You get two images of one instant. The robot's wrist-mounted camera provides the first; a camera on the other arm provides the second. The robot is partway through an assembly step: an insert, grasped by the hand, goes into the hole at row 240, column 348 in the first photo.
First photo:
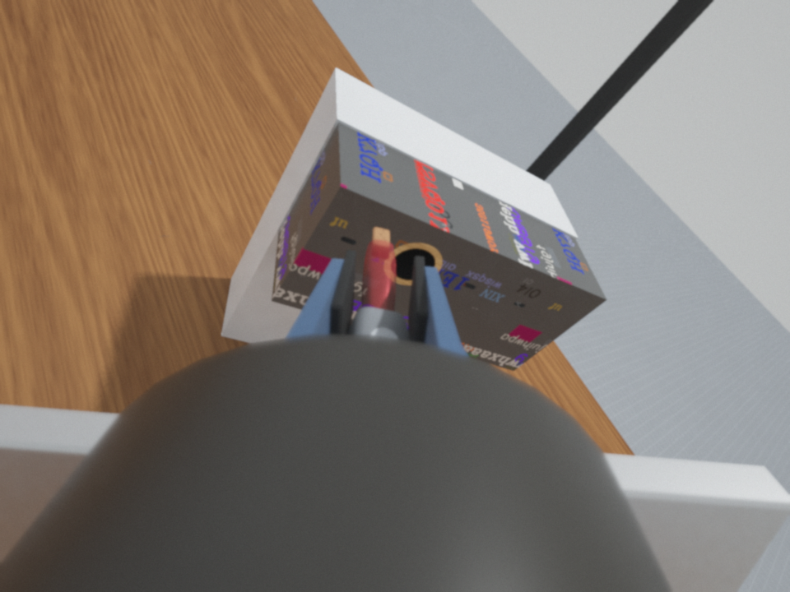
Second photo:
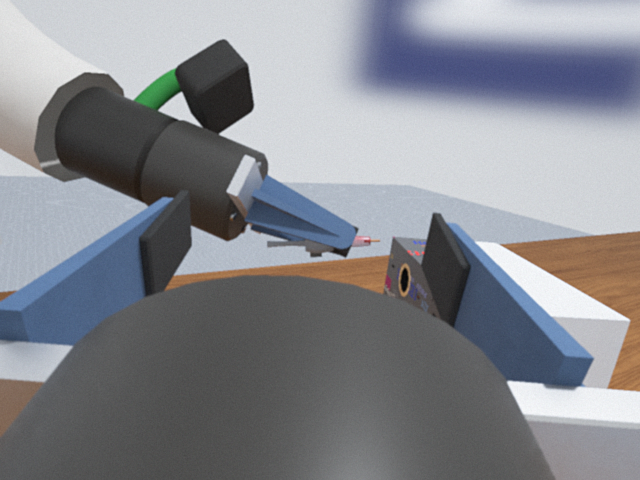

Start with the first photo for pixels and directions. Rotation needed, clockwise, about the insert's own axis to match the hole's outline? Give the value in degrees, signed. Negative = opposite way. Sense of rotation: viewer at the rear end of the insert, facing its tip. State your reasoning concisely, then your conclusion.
Across its tip, its midline runs from (373, 228) to (389, 232)
Matched to the hole, that would run from (374, 226) to (388, 233)
So it's rolled about 14° counterclockwise
So: 14

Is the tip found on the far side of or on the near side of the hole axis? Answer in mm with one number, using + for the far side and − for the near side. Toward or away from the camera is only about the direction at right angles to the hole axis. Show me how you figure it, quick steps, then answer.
The first photo: tip at (381, 230), hole at (348, 240)
The second photo: tip at (379, 240), hole at (393, 266)
Let g be the gap along the axis, d the offset away from the first photo's camera, and s the offset to the right in the first photo
s ≈ 9.1 mm
In the first photo it looks -2.3 mm out along the axis: 0.66 g + 0.75 d - 0.04 s = -2.3
In the second photo it looks 8.9 mm out along the axis: 0.95 g - 0.07 d - 0.3 s = 8.9
Solving: g = 11.3 mm, d = -12.5 mm
So: -12.5

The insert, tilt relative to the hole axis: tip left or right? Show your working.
Tip at (381, 230)
30 mm back along its center line: (377, 329)
If it were straight, that would be at (392, 322)
The difference has a component of 15.5 px left
At about 4.65 px/mm, that's 15.5 / 4.65 = 3.3 mm
Its rear end leans asin(3.3 / 30) = 6° that way, so its tip points right
So: right

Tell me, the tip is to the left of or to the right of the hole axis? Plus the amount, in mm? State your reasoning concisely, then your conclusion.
Tip at (381, 230), hole at (348, 240)
Gap along the axis ≈ 11.3 mm
Pushed straight in, it lands at (378, 202)
Its miss has a component of 32.5 px right
Scale that way ≈ 3.58 px/mm
Offset = 32.5 / 3.58 = 9.1 mm
So: right, 9.1 mm

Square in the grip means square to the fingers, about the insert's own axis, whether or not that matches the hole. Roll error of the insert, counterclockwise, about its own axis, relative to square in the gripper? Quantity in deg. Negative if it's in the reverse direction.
-13

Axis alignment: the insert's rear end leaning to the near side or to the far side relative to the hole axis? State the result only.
far side
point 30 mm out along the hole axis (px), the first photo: (352, 321)
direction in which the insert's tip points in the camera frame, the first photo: [0.01, -0.80, 0.60]
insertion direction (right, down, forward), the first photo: [-0.10, -0.74, 0.66]
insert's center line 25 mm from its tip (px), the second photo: (337, 242)
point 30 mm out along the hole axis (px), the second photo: (344, 262)
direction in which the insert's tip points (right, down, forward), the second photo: [1.00, -0.03, 0.06]
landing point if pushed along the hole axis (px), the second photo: (397, 242)

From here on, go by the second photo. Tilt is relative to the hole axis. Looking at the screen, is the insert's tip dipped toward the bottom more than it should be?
No

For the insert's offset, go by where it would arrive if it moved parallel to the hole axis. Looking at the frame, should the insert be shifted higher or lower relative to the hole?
Lower

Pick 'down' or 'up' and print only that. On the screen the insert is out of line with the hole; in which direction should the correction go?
down
